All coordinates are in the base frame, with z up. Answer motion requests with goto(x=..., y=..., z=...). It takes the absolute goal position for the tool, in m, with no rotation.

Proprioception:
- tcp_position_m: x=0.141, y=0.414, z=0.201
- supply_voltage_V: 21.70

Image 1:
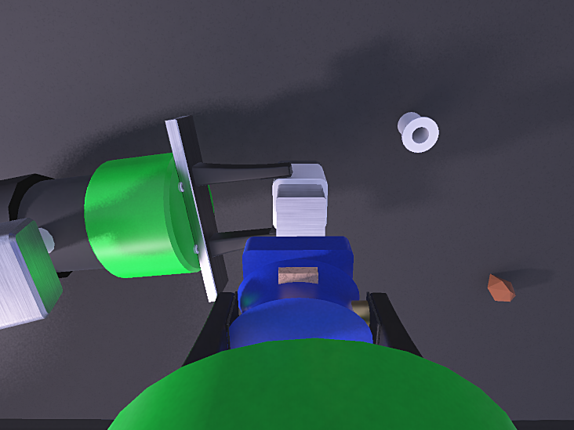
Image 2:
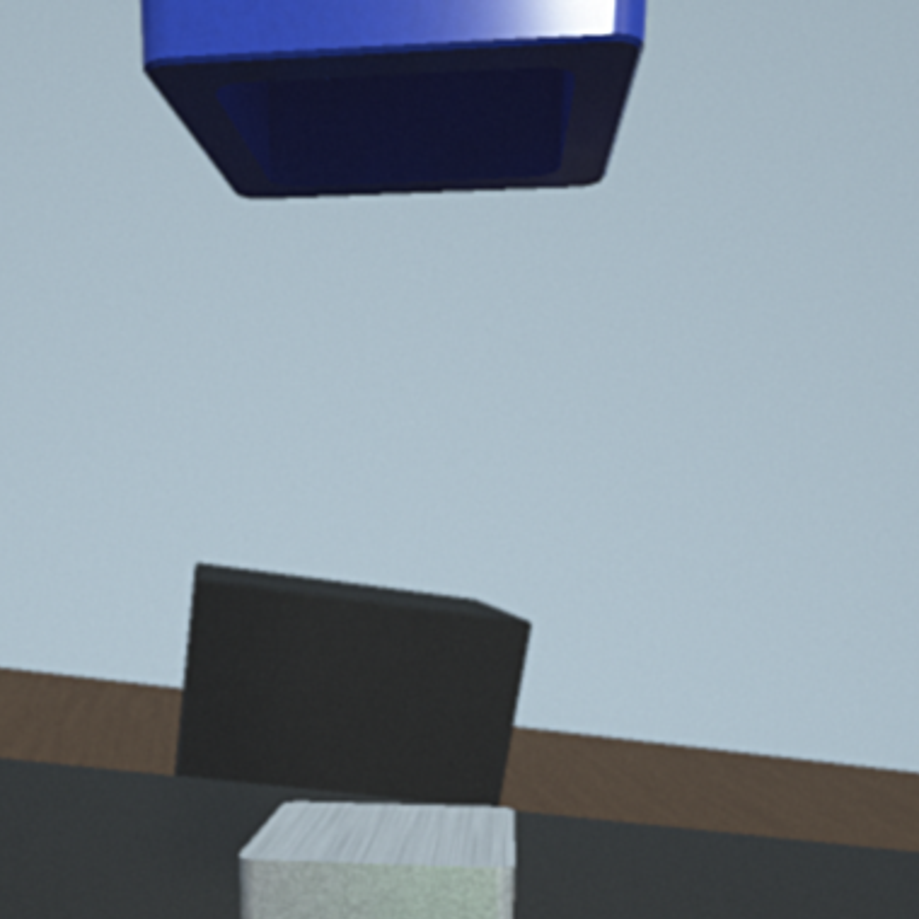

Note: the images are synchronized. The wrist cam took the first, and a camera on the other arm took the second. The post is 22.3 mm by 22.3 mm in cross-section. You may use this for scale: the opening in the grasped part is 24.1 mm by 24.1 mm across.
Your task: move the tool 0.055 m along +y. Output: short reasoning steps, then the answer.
Now at x=0.141, y=0.414, z=0.201
Move by x=0.000, y=0.055, z=0.000
x: 0.141 + 0.000 = 0.141
y: 0.414 + 0.055 = 0.469
z: 0.201 + 0.000 = 0.201
Final answer: goto(x=0.141, y=0.469, z=0.201)
